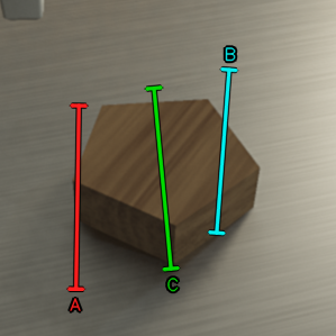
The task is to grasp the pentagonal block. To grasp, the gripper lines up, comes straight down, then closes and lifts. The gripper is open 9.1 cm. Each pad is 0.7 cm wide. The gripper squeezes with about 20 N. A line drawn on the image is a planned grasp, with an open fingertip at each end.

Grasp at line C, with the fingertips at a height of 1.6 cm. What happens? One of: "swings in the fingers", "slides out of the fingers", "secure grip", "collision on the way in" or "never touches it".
secure grip
